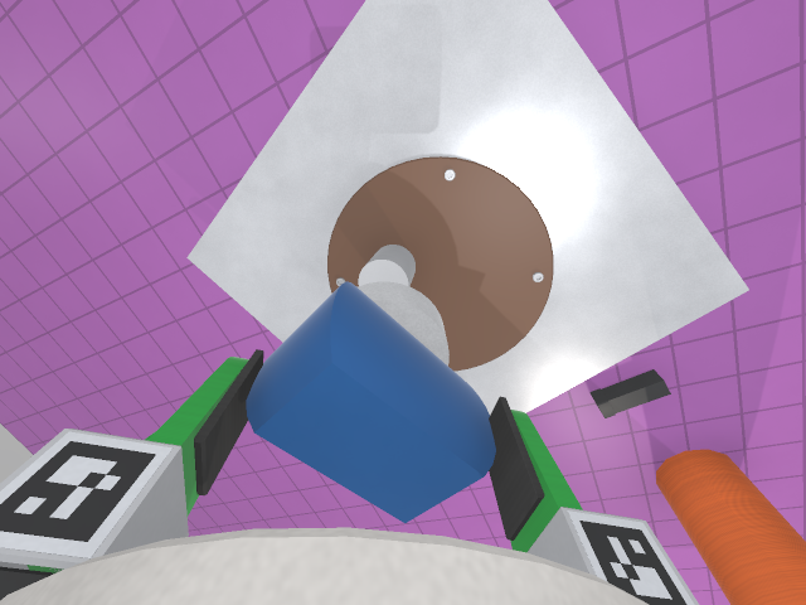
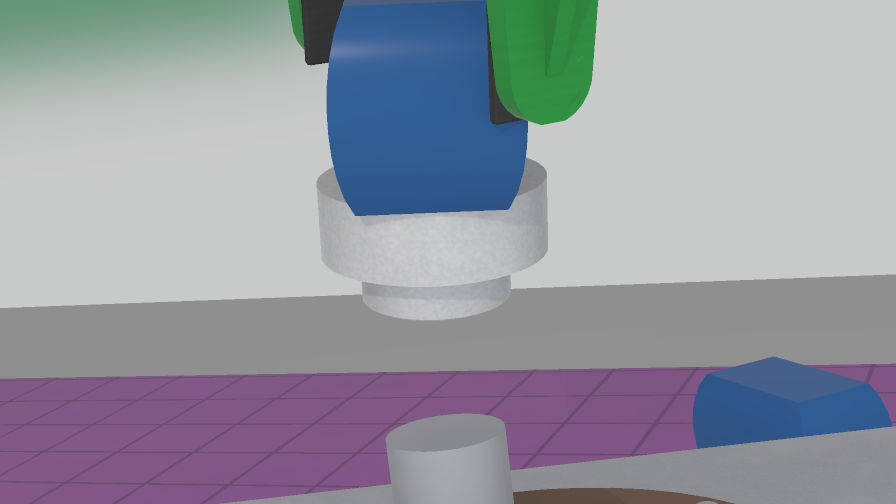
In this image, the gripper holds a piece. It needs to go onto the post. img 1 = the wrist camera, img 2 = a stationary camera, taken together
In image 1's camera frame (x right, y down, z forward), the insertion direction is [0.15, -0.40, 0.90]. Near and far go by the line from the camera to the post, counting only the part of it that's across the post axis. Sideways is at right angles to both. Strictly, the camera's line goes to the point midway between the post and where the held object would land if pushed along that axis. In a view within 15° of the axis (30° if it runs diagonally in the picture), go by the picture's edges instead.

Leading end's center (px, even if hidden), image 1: (386, 323)
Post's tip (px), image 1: (383, 284)
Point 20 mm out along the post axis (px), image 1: (373, 301)
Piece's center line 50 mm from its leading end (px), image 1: (377, 423)
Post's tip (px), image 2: (445, 432)
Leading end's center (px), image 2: (436, 294)
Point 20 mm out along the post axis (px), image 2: (433, 334)
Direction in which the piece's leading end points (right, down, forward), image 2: [0.04, 0.95, 0.31]
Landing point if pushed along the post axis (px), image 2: (455, 443)
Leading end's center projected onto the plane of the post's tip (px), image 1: (398, 294)
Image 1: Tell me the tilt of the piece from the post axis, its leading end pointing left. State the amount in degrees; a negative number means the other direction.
+9
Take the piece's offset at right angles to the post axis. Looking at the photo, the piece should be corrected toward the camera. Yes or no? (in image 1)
Yes
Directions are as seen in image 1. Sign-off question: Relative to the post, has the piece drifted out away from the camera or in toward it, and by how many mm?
Out away from the camera, 1 mm
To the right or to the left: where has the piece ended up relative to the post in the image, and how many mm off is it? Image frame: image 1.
To the right, 9 mm
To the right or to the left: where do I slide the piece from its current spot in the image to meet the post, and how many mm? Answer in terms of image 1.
To the left, 9 mm
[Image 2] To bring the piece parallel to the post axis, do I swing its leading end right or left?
Right
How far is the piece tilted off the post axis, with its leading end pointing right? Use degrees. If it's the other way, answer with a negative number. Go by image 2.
-4
